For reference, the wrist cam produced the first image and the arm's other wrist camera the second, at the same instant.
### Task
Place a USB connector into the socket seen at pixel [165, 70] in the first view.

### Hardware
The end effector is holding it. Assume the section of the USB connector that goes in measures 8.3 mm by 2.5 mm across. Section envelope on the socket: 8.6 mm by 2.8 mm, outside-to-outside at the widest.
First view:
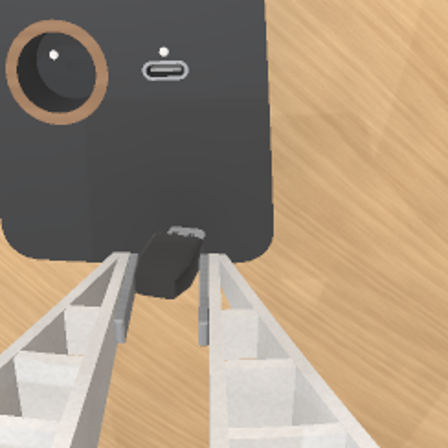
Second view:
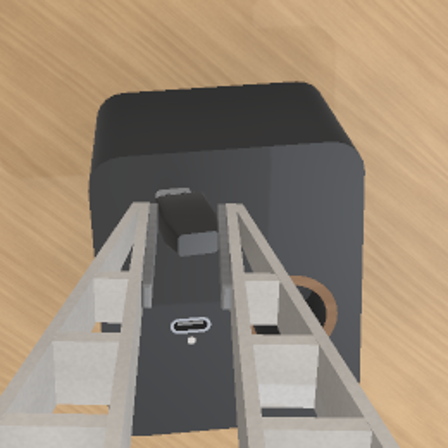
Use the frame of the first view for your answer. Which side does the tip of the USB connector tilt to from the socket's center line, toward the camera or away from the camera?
Toward
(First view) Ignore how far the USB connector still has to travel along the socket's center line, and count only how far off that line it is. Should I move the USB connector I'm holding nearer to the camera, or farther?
I should move it nearer.
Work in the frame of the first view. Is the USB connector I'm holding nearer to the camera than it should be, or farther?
It's farther than it should be.
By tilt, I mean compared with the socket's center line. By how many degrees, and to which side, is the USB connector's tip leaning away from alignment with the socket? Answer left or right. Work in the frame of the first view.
8 degrees, right
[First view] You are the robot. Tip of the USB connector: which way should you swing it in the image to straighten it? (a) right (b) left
b
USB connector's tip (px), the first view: (187, 231)
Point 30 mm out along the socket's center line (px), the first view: (142, 105)
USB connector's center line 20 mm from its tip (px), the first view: (161, 277)
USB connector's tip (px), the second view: (172, 193)
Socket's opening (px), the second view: (190, 325)
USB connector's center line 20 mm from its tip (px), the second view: (193, 234)
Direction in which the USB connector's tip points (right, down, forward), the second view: [-0.23, -0.22, 0.95]
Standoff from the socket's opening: 1.7 mm
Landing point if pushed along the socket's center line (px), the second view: (172, 189)
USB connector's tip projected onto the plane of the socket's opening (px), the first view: (188, 228)
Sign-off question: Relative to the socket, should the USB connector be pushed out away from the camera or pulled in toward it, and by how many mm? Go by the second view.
Out away from the camera, 38.0 mm
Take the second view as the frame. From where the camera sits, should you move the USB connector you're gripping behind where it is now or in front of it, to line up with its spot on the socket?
Behind
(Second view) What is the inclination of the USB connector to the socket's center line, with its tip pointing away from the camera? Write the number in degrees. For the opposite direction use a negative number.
3
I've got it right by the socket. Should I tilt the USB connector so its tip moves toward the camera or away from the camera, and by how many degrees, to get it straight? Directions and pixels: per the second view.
Tip toward the camera, 3°
